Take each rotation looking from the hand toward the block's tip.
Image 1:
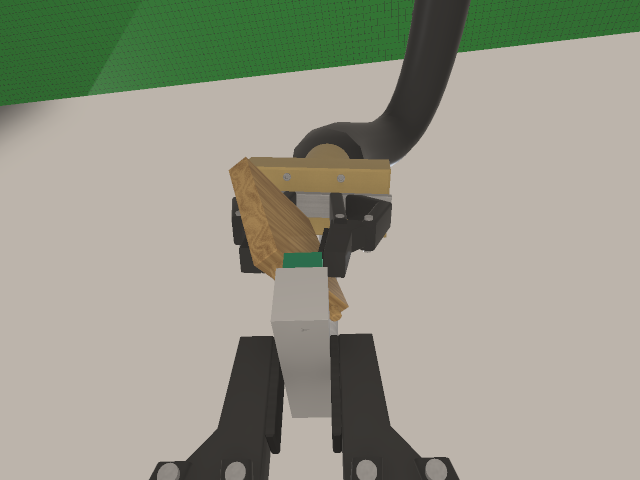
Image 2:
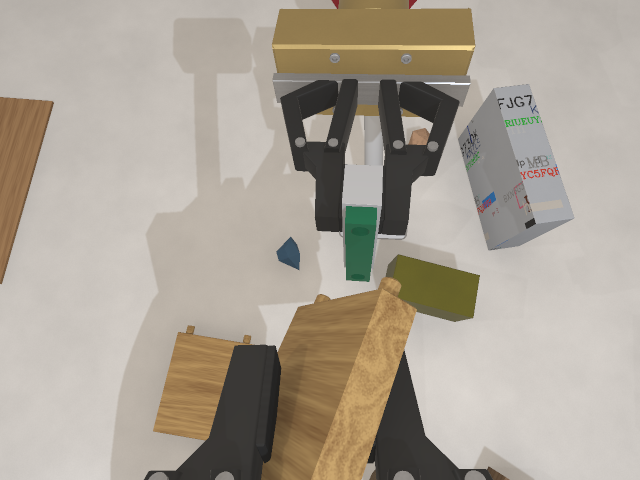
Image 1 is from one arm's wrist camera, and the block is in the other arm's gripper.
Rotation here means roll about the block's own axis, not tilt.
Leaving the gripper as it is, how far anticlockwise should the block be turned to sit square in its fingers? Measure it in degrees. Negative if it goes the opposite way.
30.6
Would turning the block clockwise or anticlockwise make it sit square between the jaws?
Anticlockwise
